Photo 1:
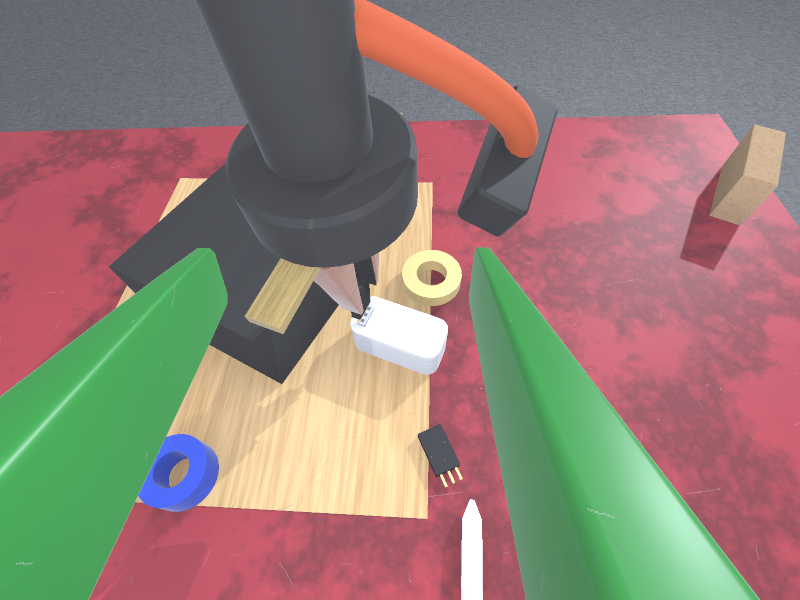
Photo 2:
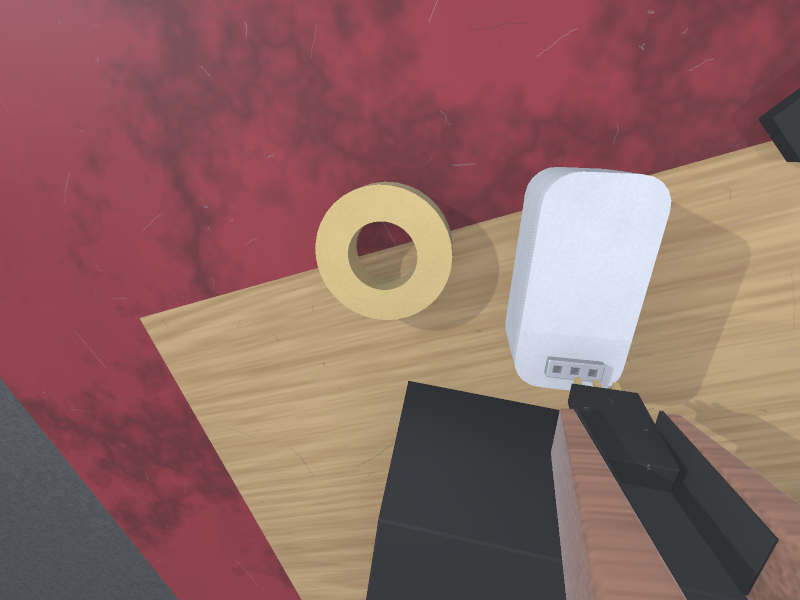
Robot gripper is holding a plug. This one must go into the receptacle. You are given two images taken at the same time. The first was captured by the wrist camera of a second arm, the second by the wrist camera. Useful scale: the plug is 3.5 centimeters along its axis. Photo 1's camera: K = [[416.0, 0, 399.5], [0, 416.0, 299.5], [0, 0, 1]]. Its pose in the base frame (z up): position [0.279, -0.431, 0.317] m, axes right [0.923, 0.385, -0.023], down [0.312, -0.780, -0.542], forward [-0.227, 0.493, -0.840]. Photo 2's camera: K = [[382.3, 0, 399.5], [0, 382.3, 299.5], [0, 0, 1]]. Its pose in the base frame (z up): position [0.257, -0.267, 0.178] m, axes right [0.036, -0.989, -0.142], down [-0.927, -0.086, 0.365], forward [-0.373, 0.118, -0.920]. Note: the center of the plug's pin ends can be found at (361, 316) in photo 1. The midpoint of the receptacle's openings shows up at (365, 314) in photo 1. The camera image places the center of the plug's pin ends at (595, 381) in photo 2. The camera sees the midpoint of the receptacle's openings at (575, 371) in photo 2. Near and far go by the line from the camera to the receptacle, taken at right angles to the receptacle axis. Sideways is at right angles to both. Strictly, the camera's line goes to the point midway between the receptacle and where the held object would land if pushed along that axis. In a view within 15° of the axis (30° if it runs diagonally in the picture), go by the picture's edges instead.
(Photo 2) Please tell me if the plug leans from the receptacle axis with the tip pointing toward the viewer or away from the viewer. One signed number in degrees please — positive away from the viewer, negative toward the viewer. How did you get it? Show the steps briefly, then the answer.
If it were straight, the plug would be seen about 37° from end-on
It's seen about 34° from end-on
Its tail end leans 37 - 34 = 3° toward the viewer, so its tip points away from the viewer
Final answer: 3
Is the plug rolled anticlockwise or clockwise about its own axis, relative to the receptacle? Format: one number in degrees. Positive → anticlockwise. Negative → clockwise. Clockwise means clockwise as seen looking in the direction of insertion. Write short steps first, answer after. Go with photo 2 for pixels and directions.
Across its tip, its midline runs from (573, 378) to (617, 385)
Matched to the receptacle, that would run from (574, 378) to (617, 385)
So it's rolled about 1° anticlockwise
Final answer: 1
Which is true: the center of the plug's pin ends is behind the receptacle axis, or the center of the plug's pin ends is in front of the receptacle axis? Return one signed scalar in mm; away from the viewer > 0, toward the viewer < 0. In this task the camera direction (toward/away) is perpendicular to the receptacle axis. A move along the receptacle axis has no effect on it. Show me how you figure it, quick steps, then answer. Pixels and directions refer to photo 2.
Photo 2: tip at (595, 381), receptacle at (575, 371)
Photo 1: tip at (361, 316), receptacle at (365, 314)
Let g be the gap along the axis, d the offset away from photo 2's camera, and s the offset to the right in photo 2
s ≈ 3.6 mm
In photo 2 it looks 4.5 mm out along the axis: 0.57 g + 0.82 d - 0.02 s = 4.5
In photo 1 it looks -2.6 mm across the axis (right is positive): -1.0 d + 0.02 s = -2.6
Solving: g = 4.2 mm, d = 2.7 mm
Final answer: 2.7
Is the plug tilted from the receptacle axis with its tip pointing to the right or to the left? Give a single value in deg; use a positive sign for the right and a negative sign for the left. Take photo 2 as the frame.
5
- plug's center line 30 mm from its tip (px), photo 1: (359, 287)
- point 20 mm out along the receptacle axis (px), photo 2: (597, 414)
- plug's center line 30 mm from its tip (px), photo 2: (625, 457)
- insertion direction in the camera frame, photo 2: [0.14, -0.36, 0.92]
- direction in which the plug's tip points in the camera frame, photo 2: [0.25, -0.35, 0.90]
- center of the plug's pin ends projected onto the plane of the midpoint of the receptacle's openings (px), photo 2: (591, 374)
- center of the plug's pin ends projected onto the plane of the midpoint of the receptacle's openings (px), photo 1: (362, 319)
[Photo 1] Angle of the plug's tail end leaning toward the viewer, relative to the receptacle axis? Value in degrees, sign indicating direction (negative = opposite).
-5
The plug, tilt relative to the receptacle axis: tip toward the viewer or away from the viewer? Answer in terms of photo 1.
toward
